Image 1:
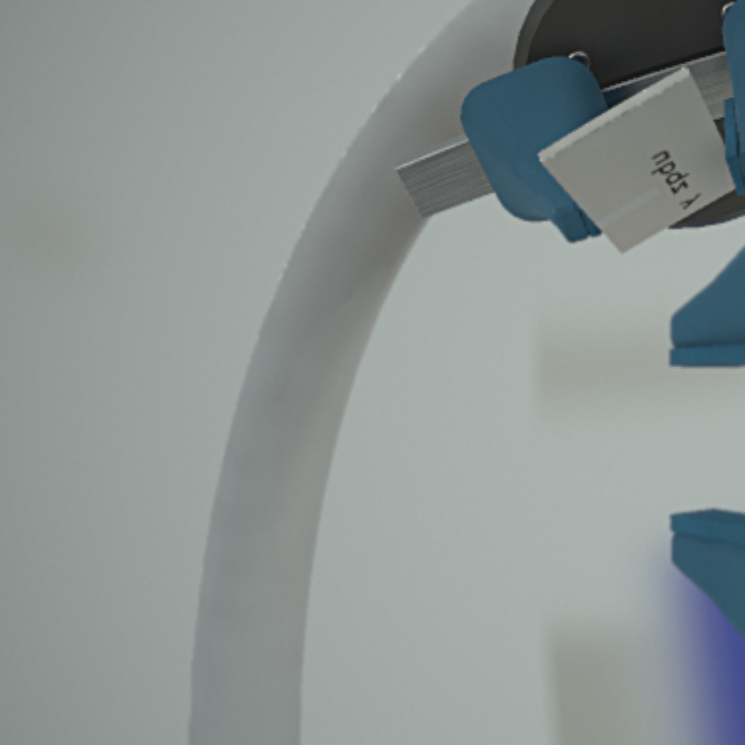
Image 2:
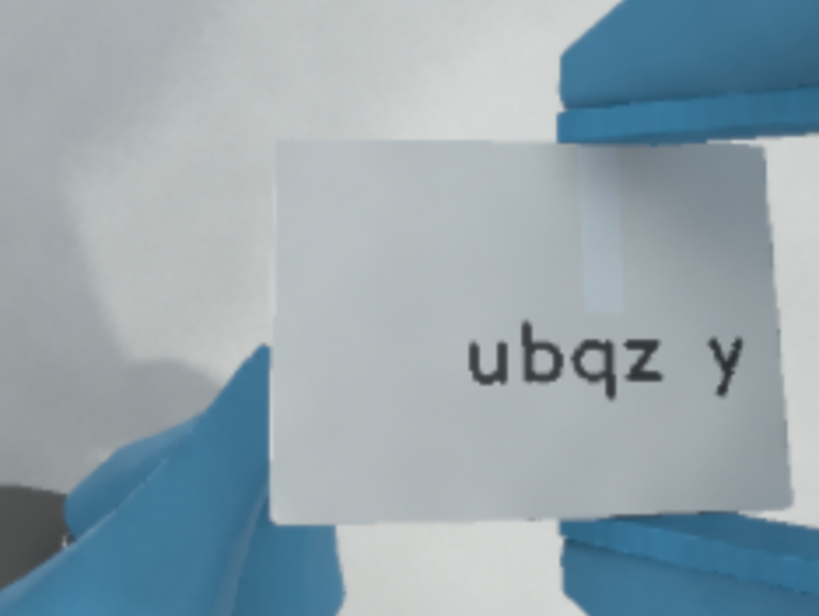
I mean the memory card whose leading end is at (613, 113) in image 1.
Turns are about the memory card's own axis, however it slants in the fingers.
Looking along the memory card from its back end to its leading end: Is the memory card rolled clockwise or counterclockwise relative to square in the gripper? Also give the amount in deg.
clockwise, 17 deg

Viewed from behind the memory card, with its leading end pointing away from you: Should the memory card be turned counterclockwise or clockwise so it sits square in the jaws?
counterclockwise

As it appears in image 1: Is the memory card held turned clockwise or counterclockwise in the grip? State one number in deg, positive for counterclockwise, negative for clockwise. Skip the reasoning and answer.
17

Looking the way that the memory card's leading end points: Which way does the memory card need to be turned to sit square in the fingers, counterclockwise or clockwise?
counterclockwise
